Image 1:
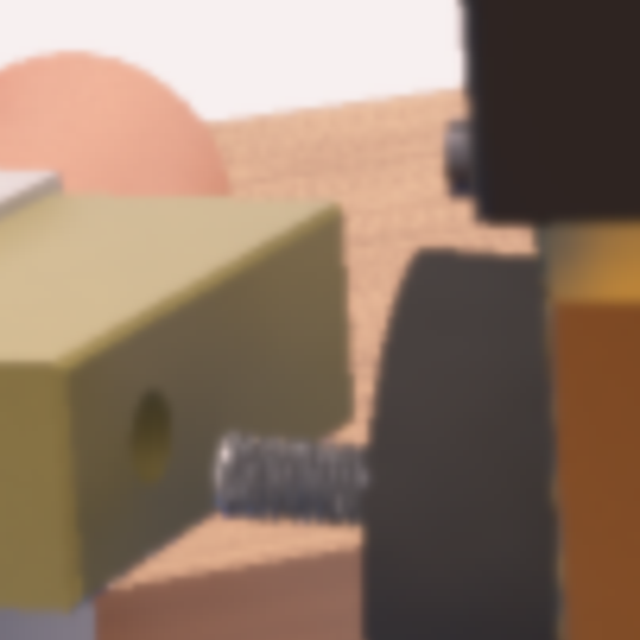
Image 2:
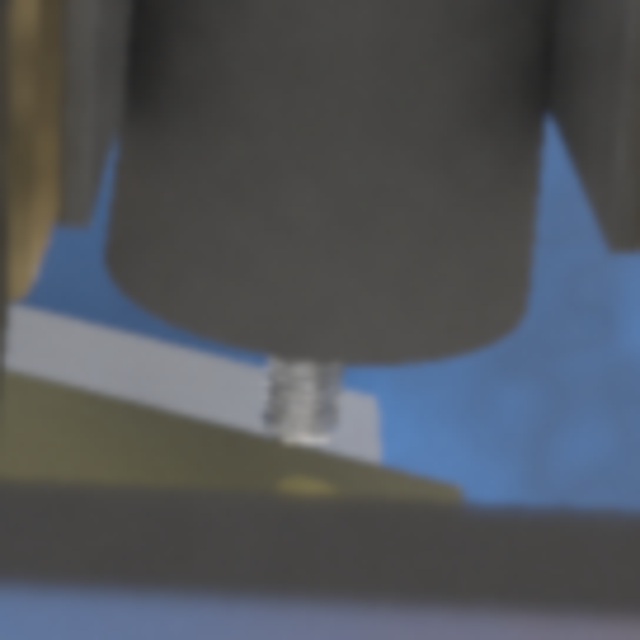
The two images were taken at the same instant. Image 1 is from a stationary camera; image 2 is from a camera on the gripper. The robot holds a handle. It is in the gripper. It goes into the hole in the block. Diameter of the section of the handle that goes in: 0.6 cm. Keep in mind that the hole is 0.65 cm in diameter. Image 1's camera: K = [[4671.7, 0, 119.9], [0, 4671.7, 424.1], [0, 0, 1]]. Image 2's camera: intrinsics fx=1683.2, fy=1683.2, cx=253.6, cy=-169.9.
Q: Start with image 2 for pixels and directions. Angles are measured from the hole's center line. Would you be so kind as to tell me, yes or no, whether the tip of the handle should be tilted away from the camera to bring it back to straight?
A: Yes
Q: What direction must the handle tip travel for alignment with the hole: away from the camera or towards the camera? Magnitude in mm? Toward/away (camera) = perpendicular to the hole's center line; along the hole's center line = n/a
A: towards, 3 mm
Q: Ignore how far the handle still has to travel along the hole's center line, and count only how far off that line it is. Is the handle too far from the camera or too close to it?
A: Too far from the camera, by 3 mm.
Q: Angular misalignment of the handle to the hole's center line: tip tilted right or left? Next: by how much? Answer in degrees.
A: right, 10°
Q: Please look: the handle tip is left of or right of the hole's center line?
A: left
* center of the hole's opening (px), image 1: (151, 436)
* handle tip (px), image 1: (227, 476)
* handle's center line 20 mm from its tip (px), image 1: (523, 497)
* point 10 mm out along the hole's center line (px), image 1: (290, 443)
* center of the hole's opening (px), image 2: (315, 504)
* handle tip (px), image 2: (299, 425)
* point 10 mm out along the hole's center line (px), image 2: (350, 388)
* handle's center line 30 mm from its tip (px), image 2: (338, 46)
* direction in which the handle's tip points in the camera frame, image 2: [-0.09, 0.99, 0.14]
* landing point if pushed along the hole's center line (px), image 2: (284, 472)
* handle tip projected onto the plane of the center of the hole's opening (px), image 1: (169, 473)
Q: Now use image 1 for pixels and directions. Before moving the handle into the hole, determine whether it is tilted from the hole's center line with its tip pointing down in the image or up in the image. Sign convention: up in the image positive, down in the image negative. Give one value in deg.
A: 1
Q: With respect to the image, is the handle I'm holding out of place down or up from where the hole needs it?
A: down
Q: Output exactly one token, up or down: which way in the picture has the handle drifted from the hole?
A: down
